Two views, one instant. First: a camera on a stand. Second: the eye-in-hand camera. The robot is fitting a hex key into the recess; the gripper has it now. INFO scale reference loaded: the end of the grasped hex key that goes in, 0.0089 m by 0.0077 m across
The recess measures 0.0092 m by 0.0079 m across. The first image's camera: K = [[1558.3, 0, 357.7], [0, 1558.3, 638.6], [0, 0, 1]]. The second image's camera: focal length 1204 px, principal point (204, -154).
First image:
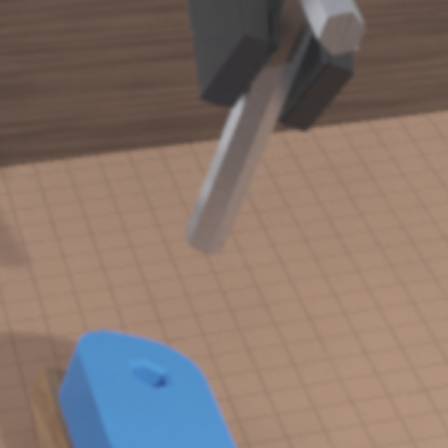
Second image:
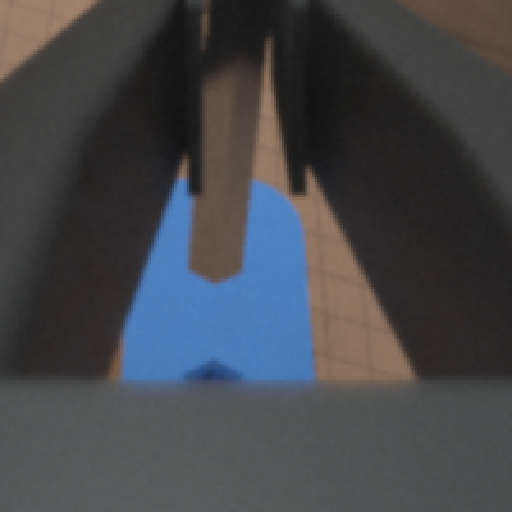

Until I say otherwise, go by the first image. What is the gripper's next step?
Swing the hex key's tail end 8° to the far side, pivoting on its tip. Then slide it straight in.
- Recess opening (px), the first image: (150, 373)
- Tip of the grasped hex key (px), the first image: (202, 243)
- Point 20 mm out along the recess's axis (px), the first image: (180, 297)
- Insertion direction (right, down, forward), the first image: [-0.41, 0.73, 0.54]
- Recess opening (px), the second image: (213, 392)
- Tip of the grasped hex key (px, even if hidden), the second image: (214, 263)
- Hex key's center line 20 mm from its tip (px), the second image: (224, 157)
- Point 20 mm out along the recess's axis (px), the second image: (213, 318)
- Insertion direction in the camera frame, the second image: [0.00, 0.82, 0.58]
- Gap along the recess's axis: 33.6 mm
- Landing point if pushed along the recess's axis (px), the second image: (213, 392)
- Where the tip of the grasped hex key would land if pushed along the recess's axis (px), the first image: (149, 373)
